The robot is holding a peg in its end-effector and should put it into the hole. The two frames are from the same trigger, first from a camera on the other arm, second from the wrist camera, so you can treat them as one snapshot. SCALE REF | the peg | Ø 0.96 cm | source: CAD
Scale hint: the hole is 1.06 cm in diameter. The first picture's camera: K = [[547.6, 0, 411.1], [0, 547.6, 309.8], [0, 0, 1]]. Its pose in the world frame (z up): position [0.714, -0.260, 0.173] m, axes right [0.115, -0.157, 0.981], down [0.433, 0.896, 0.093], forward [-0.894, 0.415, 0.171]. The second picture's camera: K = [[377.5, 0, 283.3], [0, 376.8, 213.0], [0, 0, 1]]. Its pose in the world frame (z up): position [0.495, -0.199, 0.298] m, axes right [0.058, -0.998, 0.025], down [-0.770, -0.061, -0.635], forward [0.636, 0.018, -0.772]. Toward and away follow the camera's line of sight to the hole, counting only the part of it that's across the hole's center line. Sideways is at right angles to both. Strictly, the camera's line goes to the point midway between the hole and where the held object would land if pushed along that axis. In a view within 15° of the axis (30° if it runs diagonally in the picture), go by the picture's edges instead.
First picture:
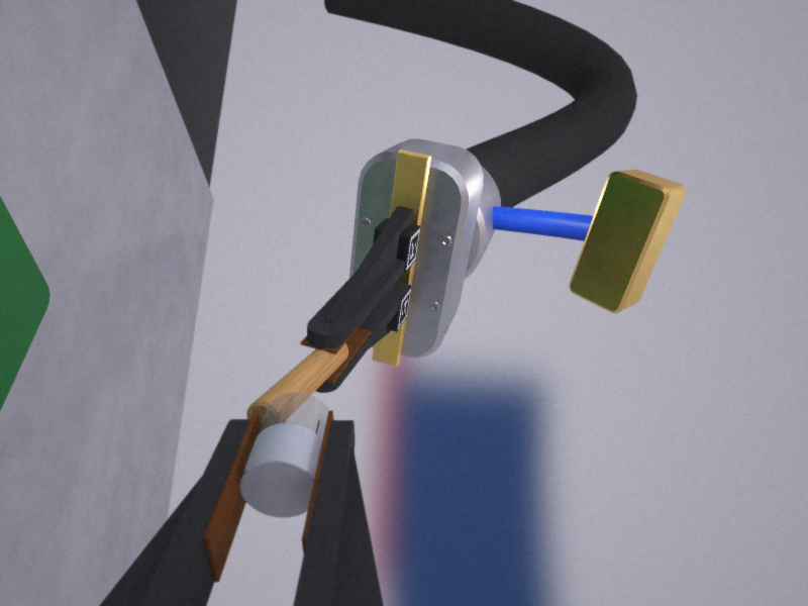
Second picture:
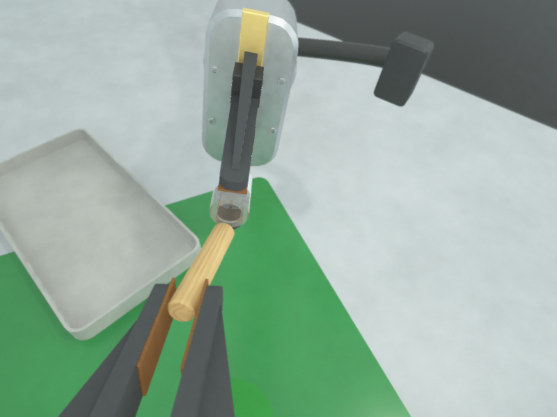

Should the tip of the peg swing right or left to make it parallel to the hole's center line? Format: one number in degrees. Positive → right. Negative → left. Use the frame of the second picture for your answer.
-11
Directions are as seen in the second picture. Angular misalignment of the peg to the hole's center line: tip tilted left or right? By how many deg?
11° right
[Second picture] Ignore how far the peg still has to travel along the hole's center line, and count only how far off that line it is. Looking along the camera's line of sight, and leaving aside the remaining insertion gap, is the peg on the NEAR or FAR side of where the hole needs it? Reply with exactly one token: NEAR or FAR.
FAR
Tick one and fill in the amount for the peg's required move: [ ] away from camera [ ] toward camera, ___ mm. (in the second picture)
Toward camera, 10.1 mm
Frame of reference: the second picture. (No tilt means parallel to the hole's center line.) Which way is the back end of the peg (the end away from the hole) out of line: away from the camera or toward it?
Toward it
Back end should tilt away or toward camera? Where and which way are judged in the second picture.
away
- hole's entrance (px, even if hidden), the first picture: [299, 419]
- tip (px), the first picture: [261, 419]
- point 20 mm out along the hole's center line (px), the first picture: [311, 374]
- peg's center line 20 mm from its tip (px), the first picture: [295, 387]
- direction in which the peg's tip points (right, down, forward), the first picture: [-0.24, 0.28, -0.93]
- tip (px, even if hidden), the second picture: [224, 231]
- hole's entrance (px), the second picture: [229, 213]
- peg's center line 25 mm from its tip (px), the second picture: [206, 263]
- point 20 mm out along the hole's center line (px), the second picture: [224, 248]
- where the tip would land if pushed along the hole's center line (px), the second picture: [224, 228]
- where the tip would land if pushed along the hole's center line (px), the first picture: [260, 422]
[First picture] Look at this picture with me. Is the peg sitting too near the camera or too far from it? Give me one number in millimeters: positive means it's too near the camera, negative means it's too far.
-4.6 mm
